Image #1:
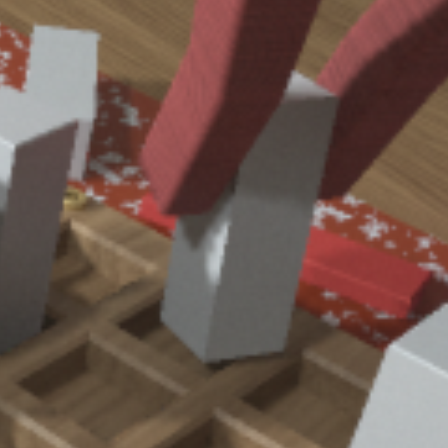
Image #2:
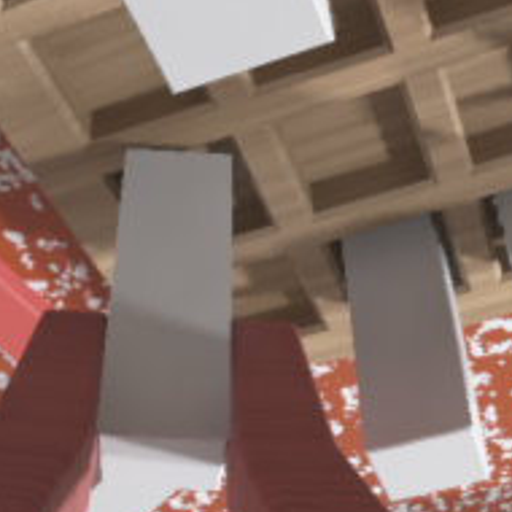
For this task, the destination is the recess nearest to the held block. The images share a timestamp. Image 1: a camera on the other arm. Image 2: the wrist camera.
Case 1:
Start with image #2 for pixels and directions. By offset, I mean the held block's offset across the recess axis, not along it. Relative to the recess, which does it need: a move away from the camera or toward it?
away
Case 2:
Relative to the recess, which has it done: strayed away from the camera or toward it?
toward
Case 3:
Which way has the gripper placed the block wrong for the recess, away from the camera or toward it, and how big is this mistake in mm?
Toward the camera, 5.0 mm.
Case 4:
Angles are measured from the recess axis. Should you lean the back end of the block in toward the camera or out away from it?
toward
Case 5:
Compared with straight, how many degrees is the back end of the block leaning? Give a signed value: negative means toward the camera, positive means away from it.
+6°
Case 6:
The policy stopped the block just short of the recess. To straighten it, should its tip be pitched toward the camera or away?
Its tip should be pitched away from the camera.
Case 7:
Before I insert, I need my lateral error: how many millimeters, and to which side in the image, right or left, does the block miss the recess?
2.9 mm, left
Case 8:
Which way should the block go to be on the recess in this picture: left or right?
right
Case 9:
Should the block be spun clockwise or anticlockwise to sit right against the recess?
anticlockwise
